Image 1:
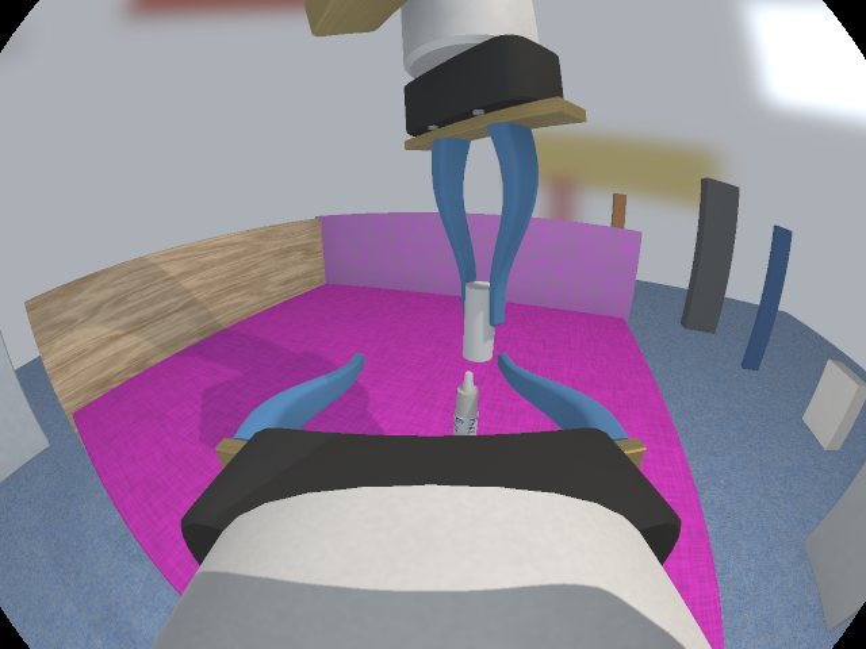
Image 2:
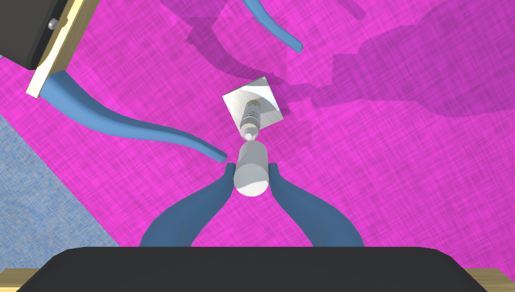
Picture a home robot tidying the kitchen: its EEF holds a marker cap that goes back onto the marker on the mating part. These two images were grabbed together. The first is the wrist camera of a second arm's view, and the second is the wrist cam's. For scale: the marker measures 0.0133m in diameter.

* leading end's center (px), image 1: (477, 355)
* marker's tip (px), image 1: (469, 373)
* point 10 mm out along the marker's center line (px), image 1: (470, 357)
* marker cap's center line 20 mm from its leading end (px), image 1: (479, 322)
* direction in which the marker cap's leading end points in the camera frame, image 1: [0.00, 0.92, 0.39]
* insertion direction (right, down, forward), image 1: [0.00, 0.92, 0.39]
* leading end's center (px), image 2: (253, 153)
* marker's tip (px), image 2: (248, 136)
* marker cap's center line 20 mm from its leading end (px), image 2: (252, 165)
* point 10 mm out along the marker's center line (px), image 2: (247, 140)
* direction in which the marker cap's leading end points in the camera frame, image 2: [0.03, -0.27, 0.96]
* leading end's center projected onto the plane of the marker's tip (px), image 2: (253, 150)
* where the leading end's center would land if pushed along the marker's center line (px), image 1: (476, 366)
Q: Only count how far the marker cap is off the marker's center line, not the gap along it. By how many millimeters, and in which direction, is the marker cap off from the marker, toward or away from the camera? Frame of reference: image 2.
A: 8 mm away from the camera
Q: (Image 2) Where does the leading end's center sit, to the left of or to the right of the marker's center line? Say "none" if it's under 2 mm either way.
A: right
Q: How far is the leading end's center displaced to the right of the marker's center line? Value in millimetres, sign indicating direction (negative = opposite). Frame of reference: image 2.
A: +4
